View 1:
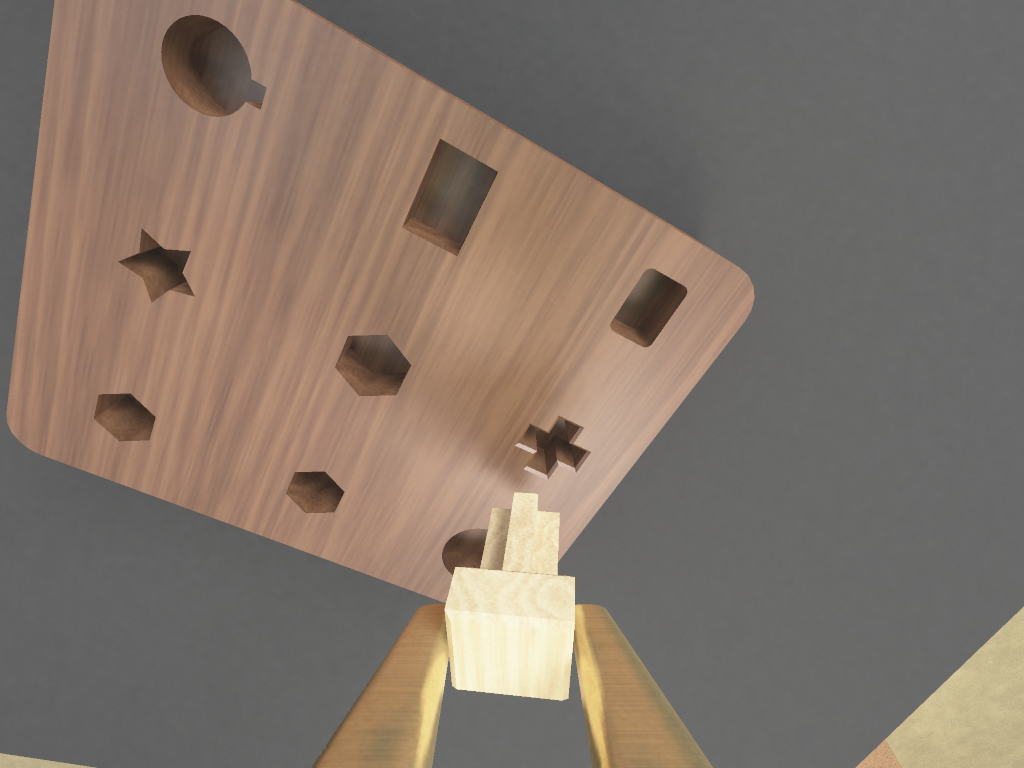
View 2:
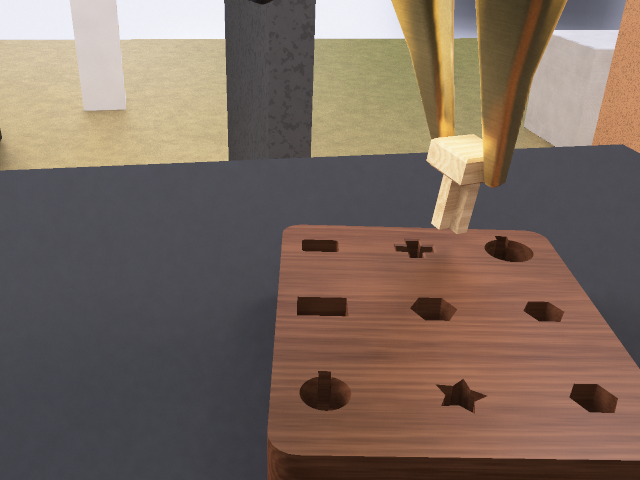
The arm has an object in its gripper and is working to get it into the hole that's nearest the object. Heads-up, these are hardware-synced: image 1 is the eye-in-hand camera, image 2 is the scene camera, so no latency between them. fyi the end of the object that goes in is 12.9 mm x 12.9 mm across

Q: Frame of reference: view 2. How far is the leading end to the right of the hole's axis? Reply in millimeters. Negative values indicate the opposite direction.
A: 10.8
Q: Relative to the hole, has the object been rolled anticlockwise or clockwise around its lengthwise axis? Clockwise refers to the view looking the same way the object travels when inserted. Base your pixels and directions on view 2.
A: Anticlockwise
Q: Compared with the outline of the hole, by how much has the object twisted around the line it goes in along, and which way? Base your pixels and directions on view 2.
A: Anticlockwise, 28.2°.
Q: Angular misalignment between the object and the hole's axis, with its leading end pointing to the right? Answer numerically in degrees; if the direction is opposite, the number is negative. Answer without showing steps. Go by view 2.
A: -6.0
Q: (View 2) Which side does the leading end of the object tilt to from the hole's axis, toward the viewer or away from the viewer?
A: Away
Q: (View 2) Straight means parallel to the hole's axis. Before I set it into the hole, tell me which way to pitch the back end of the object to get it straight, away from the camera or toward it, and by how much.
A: Away from the camera by 3.0°
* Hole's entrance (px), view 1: (553, 448)
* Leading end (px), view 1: (525, 518)
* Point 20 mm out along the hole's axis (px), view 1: (561, 515)
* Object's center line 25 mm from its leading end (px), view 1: (511, 635)
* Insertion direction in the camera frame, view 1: [0.00, -0.45, 0.89]
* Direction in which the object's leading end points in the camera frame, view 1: [0.11, -0.49, 0.87]
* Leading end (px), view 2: (449, 223)
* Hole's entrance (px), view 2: (414, 248)
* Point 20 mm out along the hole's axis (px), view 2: (421, 196)
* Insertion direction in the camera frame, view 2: [-0.04, 0.89, 0.46]
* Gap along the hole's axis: 10.1 mm
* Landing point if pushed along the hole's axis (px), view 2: (446, 249)
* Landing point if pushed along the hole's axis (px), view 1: (524, 486)
